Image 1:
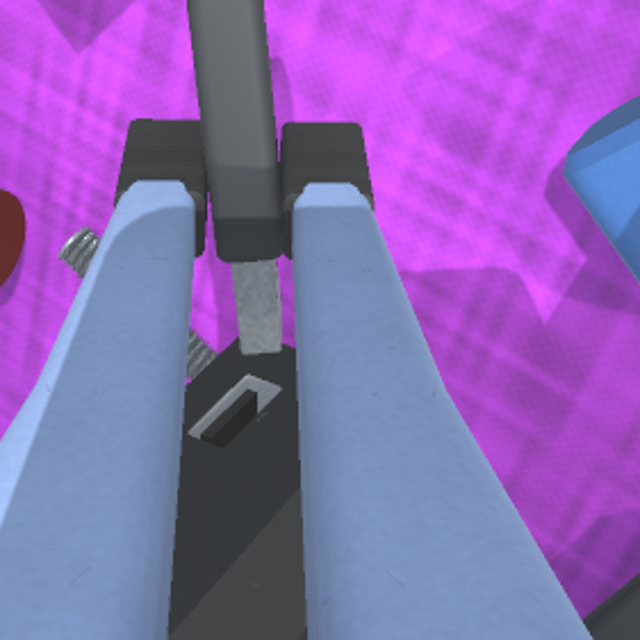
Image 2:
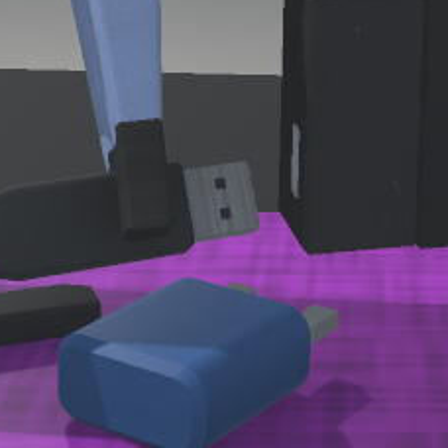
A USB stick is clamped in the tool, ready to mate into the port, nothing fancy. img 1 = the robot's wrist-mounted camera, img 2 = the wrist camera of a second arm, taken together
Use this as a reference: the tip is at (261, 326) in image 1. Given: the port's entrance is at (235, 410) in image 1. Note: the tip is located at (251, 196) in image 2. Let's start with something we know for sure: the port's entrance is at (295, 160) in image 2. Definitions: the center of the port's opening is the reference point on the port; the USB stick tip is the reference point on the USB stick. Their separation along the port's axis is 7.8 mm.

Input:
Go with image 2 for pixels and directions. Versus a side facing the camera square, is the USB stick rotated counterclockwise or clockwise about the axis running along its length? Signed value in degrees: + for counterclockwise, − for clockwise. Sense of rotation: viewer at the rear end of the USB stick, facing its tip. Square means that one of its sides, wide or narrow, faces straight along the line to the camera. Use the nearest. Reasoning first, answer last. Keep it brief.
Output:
Across its tip, its midline runs from (244, 163) to (257, 230)
Square to the camera, that would run from (246, 162) to (255, 231)
So it's rolled about 12° counterclockwise
So: 12

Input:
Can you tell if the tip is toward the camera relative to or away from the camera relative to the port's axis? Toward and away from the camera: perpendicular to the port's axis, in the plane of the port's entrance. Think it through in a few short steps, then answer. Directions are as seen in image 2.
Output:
Image 2: tip at (251, 196), port at (295, 160)
Image 1: tip at (261, 326), port at (235, 410)
Let g be the gap along the axis, d the offset away from image 2's camera, and s the offset downward in image 2
s ≈ 5.7 mm
In image 2 it looks 8.0 mm out along the axis: 0.98 g + 0.22 d = 8.0
In image 1 it looks 3.2 mm across the axis (right is positive): 0.97 d + 0.26 s = 3.2
Solving: g = 7.8 mm, d = 1.8 mm
So: away

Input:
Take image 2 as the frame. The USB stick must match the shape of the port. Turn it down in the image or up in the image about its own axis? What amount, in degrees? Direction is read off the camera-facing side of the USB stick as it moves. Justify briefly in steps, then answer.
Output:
Across its tip, its midline runs from (244, 163) to (257, 230)
Matched to the port, that would run from (250, 163) to (251, 229)
So it's rolled about 33° up in the image
So: down, 33 deg

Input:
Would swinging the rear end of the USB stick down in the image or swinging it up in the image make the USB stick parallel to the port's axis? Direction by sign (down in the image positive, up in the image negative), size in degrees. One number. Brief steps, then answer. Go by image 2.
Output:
Tip at (251, 196)
30 mm back along its center line: (79, 223)
If it were straight, that would be at (75, 209)
The difference has a component of 14.0 px down in the image
At about 6.07 px/mm, that's 14.0 / 6.07 = 2.3 mm
Its rear end leans asin(2.3 / 30) = 4° that way, so its tip points up in the image
So: -4

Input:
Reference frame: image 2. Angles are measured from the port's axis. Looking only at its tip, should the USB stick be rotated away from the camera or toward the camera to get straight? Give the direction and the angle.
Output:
Toward the camera, 6°

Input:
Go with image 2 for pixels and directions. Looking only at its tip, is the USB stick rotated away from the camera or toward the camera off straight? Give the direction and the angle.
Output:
Away from the camera, 6°
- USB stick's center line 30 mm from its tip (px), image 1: (235, 81)
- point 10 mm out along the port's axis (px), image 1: (233, 338)
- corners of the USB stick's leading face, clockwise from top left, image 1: (242, 302), (280, 299), (282, 352), (241, 356)
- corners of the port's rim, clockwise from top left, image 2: (293, 121), (299, 130), (297, 199), (291, 189)
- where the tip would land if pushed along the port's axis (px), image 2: (294, 193)
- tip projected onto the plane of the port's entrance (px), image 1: (262, 381)

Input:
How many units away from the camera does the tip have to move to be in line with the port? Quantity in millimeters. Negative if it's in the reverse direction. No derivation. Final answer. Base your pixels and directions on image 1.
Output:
-5.1

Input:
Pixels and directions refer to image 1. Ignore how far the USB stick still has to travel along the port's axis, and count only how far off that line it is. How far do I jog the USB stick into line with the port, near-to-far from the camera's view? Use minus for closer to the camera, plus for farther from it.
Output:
-5.1 mm
